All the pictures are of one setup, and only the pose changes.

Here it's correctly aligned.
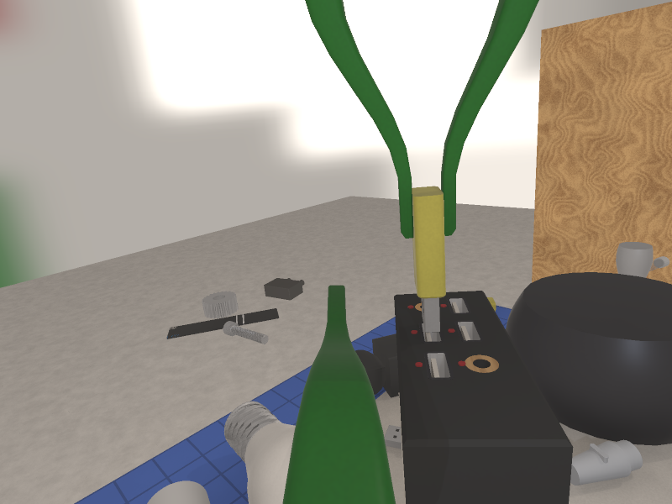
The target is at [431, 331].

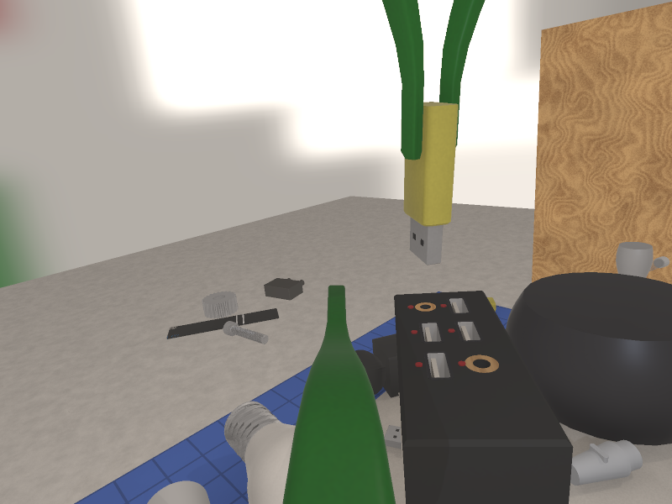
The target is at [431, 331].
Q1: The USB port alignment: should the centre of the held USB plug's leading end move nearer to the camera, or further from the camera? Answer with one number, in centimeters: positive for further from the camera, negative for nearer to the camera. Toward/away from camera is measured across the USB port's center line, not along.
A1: 0.4
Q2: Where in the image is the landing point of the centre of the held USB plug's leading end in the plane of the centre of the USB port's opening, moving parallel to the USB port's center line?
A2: [427, 338]
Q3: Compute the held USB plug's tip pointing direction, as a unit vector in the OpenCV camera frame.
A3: [0.04, 0.92, 0.38]
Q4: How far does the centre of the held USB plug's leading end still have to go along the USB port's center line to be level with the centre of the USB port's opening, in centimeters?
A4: 2.7 cm

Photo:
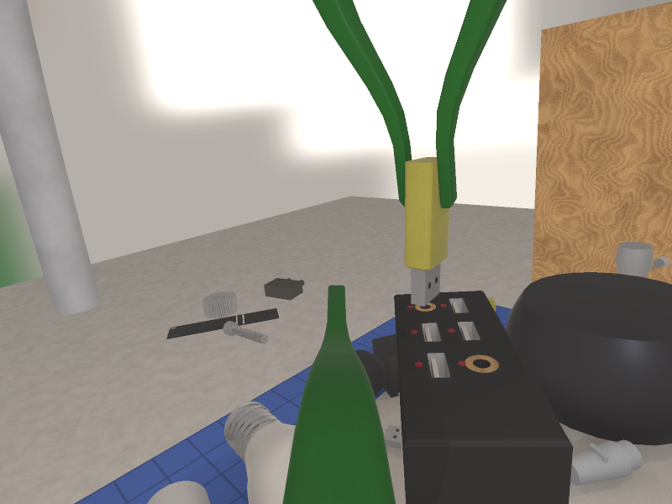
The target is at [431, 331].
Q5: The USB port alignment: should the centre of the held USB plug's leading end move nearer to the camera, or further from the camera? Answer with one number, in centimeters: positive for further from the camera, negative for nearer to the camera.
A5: 0.1
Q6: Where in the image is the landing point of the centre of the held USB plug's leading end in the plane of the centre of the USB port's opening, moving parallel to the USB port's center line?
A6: [426, 333]
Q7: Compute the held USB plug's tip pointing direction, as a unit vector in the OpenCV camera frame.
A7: [0.04, 0.95, 0.30]
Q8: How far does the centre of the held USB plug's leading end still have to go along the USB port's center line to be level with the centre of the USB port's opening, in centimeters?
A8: 1.2 cm

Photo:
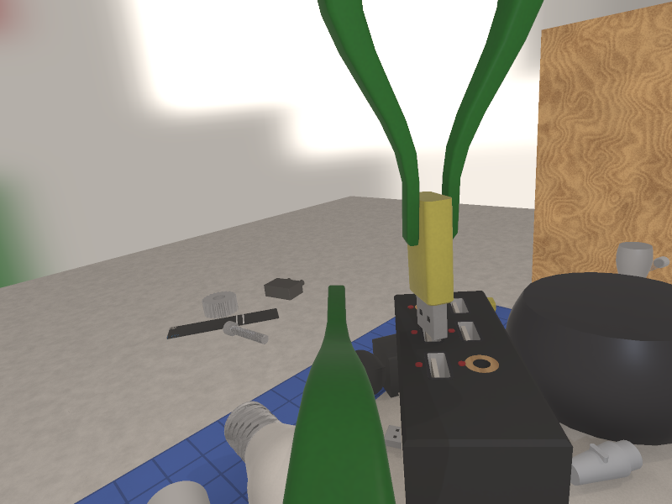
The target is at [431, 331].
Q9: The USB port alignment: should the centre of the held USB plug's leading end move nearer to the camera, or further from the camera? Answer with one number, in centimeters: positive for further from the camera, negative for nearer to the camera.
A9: 0.3
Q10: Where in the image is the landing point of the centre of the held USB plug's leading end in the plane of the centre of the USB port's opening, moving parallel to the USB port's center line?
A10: [432, 336]
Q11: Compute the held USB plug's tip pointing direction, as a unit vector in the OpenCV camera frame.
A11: [0.10, 0.95, 0.29]
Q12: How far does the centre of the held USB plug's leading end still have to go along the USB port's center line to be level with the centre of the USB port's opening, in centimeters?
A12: 0.2 cm

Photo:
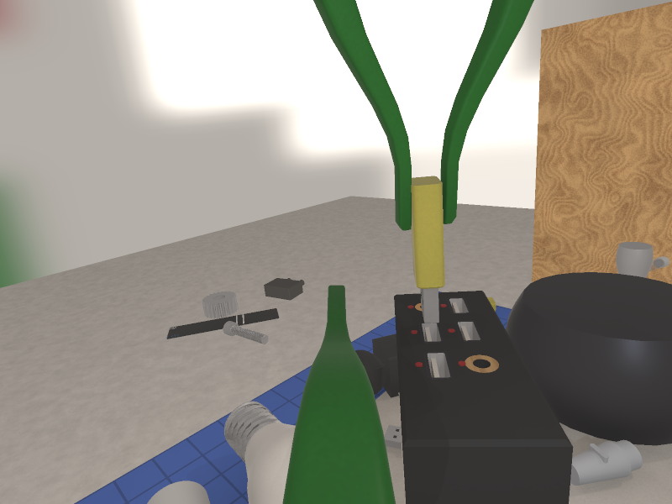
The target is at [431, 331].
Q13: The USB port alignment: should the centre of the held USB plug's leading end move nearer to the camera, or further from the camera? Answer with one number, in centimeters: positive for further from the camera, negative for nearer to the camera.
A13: 0.0
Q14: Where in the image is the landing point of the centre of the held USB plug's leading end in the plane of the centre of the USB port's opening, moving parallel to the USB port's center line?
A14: [430, 331]
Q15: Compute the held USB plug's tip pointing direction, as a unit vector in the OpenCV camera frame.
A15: [0.10, 0.95, 0.29]
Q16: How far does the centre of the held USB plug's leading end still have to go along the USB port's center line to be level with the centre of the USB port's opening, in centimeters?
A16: 0.6 cm

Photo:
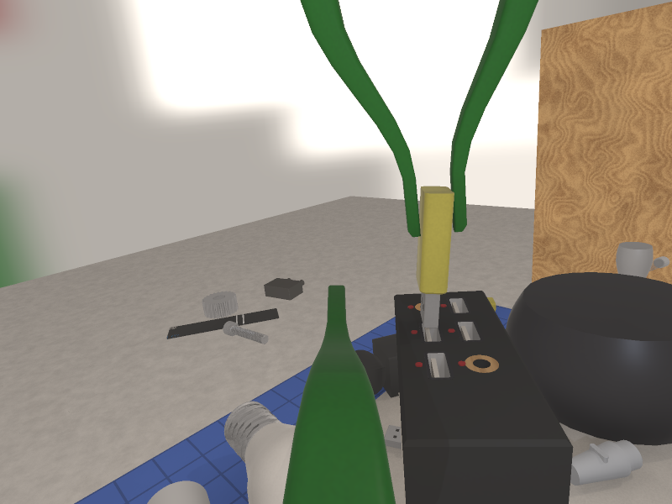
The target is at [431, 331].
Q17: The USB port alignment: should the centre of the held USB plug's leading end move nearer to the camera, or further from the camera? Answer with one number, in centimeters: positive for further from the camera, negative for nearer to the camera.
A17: -0.3
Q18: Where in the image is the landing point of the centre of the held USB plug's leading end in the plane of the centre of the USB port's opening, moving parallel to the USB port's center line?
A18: [429, 327]
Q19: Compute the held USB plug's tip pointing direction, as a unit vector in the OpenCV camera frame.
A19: [0.00, 0.96, 0.28]
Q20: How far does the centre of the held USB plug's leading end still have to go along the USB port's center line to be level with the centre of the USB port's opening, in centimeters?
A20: 0.3 cm

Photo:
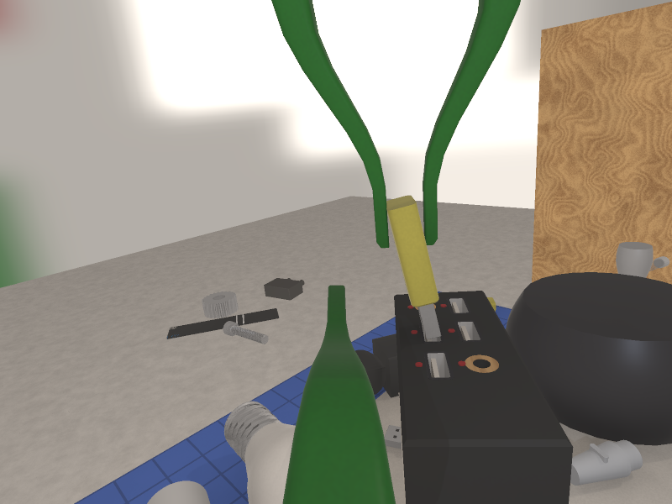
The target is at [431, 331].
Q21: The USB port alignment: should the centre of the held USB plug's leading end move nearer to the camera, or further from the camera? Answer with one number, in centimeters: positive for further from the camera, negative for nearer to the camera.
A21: 0.0
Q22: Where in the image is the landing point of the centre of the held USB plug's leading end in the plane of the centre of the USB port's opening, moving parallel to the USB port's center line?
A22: [431, 332]
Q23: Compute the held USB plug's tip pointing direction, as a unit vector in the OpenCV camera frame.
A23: [0.27, 0.93, 0.26]
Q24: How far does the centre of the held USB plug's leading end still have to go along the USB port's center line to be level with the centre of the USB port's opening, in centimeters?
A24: 0.1 cm

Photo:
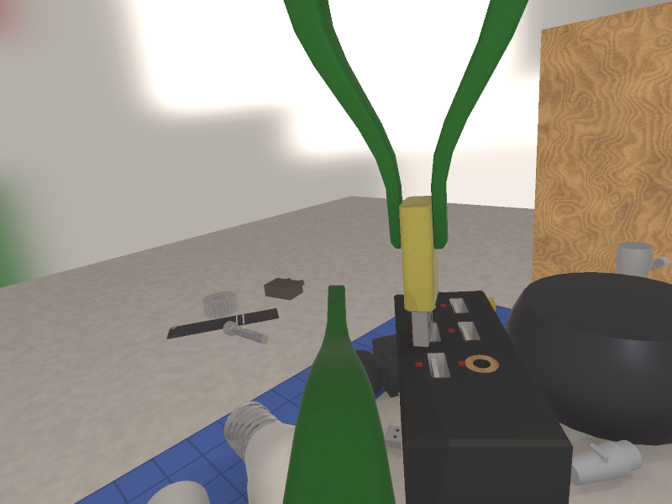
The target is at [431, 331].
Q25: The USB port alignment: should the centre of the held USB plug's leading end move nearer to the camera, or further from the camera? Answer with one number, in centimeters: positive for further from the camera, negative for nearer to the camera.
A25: 0.6
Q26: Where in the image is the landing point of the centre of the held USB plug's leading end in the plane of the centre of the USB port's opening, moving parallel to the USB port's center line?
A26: [423, 340]
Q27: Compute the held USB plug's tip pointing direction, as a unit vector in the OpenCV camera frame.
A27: [0.10, 0.95, 0.29]
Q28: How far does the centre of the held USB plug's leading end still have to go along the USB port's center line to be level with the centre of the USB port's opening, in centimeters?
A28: 0.1 cm
